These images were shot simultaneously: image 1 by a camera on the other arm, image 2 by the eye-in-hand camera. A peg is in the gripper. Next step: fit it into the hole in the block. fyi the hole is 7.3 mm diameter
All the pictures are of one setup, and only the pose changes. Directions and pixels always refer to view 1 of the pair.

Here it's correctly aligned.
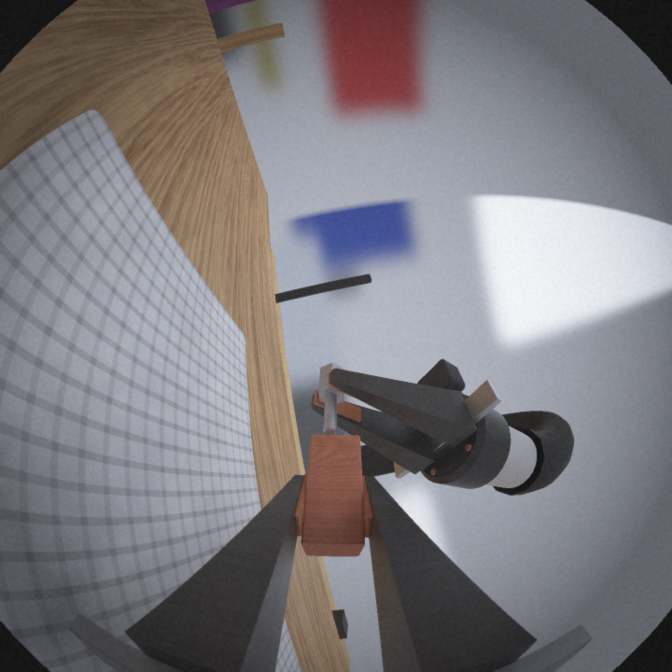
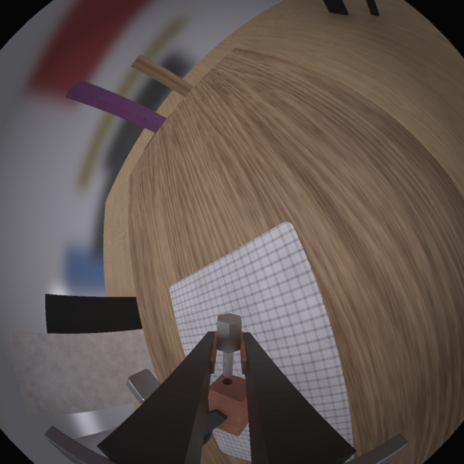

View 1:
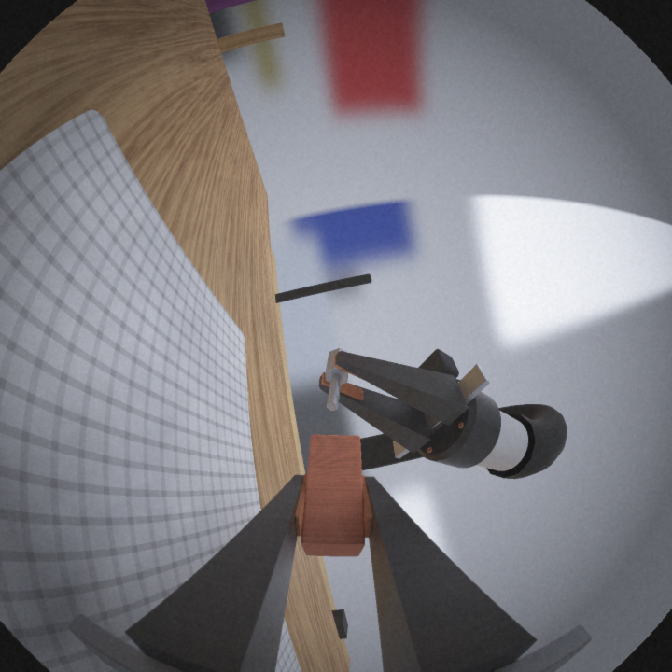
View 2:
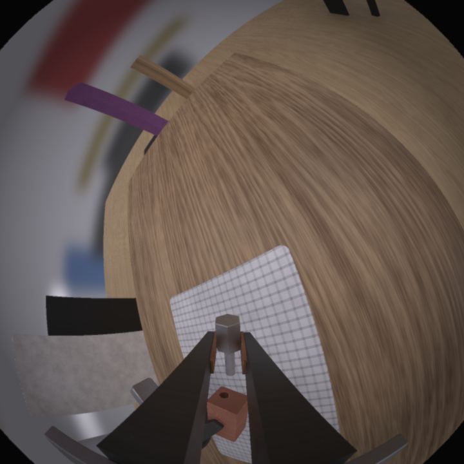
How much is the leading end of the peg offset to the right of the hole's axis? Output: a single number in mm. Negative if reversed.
0.8

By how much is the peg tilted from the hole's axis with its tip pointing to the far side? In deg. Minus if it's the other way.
2

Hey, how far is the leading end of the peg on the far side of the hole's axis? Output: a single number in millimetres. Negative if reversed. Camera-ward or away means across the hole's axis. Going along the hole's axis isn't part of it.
5.3

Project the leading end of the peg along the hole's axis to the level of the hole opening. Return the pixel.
(330, 449)

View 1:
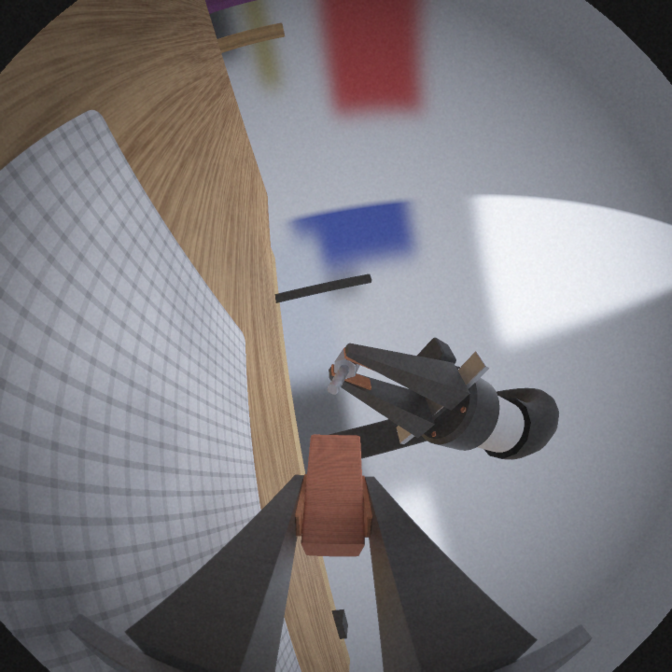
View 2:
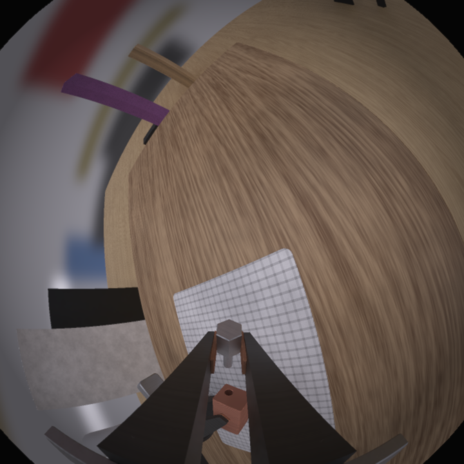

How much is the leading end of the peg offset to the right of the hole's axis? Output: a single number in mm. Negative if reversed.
0.6

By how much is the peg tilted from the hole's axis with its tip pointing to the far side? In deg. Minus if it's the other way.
-10

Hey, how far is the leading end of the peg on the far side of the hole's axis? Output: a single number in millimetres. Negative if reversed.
-1.5

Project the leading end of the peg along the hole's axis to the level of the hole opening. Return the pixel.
(330, 442)

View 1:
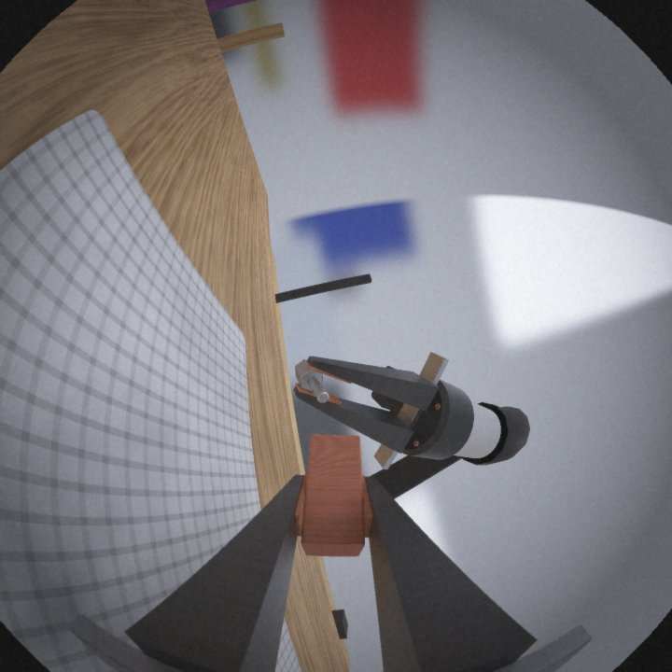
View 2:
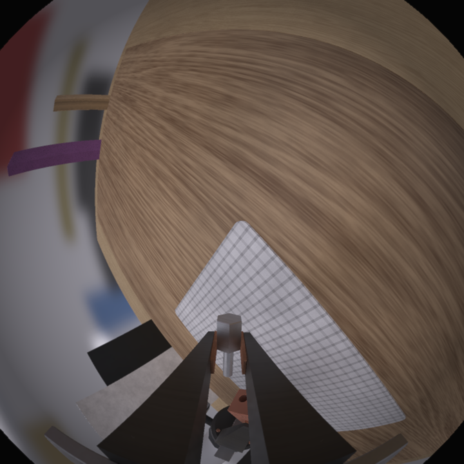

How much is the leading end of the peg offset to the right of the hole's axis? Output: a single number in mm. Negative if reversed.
-4.3

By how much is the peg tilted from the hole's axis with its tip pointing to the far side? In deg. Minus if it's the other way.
-20

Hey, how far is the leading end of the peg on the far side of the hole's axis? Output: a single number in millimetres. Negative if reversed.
-1.2

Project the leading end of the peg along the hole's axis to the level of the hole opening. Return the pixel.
(320, 442)

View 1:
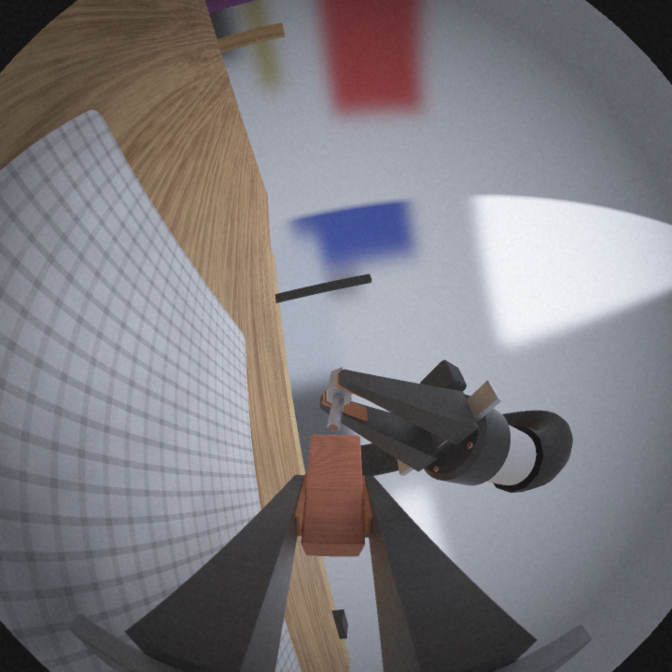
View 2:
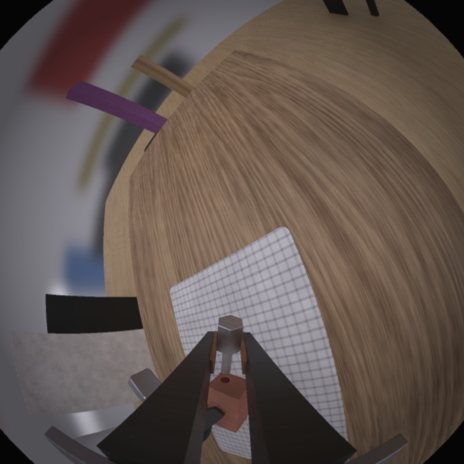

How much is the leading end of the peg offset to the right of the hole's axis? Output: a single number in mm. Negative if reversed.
1.7

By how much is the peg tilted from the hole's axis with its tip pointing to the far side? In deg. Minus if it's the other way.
-7

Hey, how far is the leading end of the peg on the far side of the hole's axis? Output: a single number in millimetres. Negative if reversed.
1.1

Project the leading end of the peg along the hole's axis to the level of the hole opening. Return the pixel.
(332, 445)

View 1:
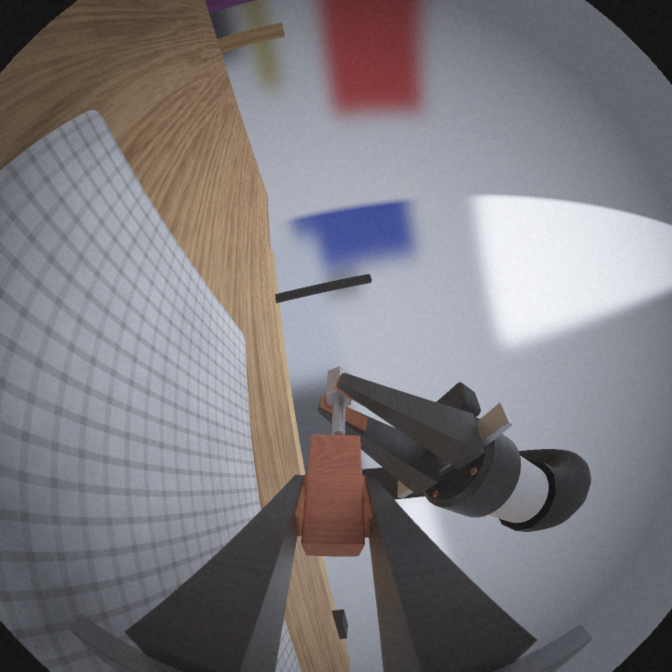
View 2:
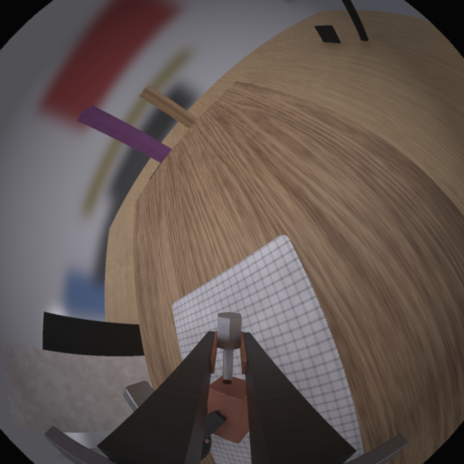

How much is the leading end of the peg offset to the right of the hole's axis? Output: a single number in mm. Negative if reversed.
4.4

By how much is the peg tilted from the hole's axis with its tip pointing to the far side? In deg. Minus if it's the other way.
0

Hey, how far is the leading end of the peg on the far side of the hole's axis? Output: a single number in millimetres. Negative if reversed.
2.5

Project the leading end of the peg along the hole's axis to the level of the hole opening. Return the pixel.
(338, 446)
